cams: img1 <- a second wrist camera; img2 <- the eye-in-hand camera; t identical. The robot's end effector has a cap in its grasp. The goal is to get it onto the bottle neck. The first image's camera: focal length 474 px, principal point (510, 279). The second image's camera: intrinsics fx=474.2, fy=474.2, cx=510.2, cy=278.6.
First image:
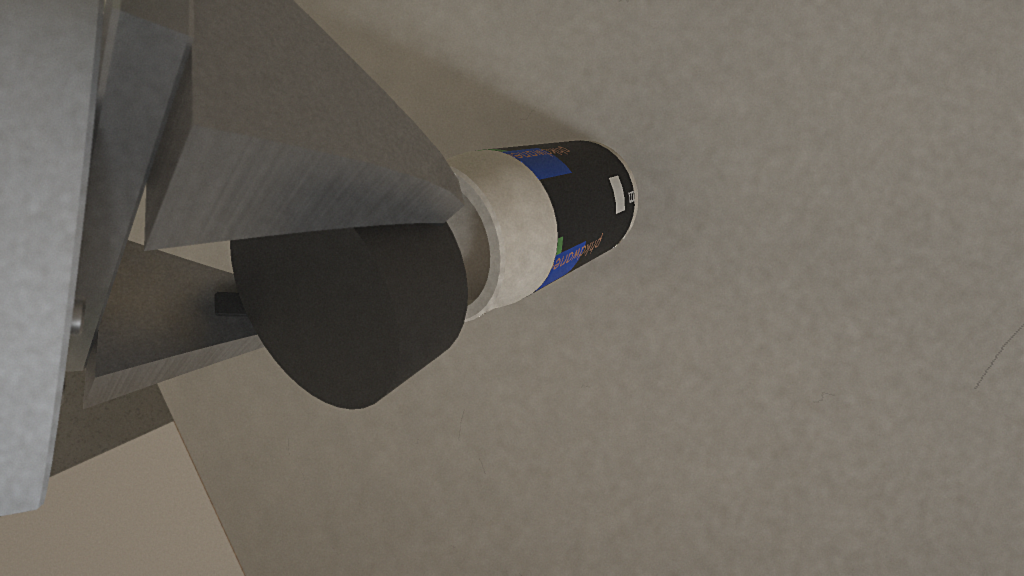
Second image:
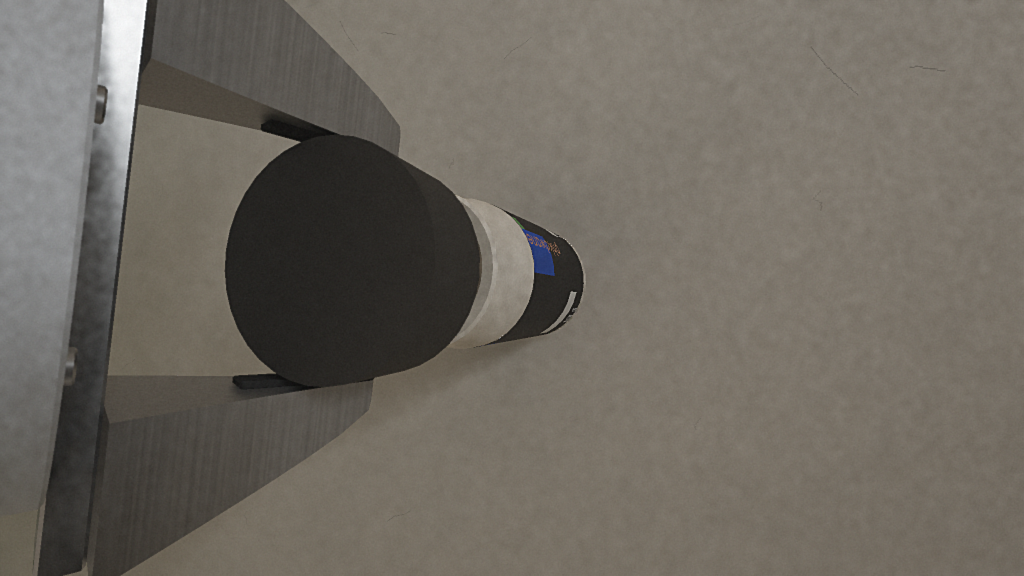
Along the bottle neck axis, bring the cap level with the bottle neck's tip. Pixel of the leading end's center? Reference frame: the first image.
(435, 251)

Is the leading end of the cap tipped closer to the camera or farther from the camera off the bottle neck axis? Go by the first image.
farther

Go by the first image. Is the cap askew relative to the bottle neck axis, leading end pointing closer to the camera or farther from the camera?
farther

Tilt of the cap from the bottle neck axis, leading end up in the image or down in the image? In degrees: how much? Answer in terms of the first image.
4.3° up

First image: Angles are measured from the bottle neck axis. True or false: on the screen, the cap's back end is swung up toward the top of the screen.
False

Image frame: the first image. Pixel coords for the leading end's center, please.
(383, 268)

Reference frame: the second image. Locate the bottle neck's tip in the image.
(423, 268)

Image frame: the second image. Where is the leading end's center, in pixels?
(384, 268)

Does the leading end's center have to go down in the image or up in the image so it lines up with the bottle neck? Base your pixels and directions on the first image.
up

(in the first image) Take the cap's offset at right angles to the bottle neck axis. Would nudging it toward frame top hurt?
No

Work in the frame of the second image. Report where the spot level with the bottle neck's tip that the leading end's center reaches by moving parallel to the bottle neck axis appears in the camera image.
(425, 273)

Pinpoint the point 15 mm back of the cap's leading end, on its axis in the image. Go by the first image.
(333, 290)

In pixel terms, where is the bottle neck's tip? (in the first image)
(435, 246)

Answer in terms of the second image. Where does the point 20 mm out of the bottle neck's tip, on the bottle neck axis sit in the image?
(376, 262)

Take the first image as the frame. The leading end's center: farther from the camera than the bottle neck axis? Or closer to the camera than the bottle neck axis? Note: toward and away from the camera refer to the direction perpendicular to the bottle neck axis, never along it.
farther

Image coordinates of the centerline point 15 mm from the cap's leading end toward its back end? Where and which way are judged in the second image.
(344, 262)

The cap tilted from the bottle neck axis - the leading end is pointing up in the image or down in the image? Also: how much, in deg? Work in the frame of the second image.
1.3° down

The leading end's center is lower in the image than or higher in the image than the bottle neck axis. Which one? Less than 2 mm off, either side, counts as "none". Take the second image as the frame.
none

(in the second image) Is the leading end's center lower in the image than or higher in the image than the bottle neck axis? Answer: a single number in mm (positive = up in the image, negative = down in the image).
-1.2

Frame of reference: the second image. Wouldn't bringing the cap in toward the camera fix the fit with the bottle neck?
No

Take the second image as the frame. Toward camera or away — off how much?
1.0 mm toward the camera.
